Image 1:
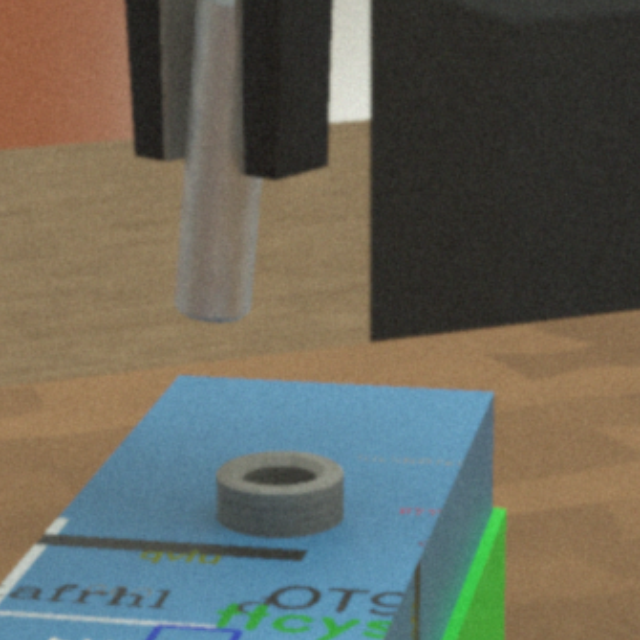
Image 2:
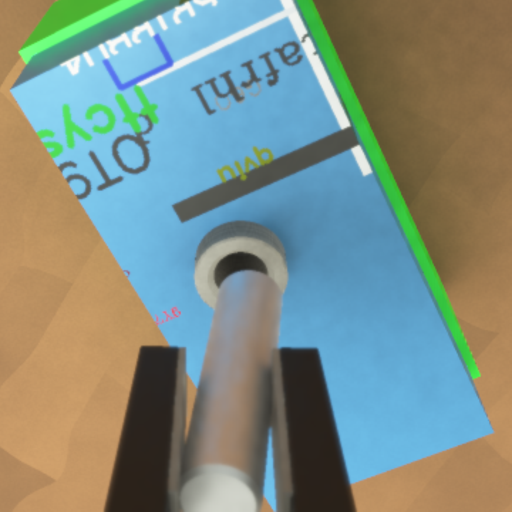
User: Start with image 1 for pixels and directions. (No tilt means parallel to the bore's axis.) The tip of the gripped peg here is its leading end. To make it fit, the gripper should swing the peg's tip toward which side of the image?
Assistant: Right
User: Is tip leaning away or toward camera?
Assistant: away
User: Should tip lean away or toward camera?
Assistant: toward
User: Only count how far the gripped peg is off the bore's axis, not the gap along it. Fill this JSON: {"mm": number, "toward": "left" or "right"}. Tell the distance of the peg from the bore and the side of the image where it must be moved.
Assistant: {"mm": 9, "toward": "right"}
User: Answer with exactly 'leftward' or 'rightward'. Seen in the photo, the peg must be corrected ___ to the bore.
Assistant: rightward
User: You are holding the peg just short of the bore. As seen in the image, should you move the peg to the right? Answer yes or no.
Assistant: Yes
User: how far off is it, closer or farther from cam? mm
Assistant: closer, 9 mm
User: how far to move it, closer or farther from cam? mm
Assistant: farther, 9 mm
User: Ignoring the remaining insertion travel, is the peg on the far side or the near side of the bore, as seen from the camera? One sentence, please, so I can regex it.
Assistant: It is on the near side.
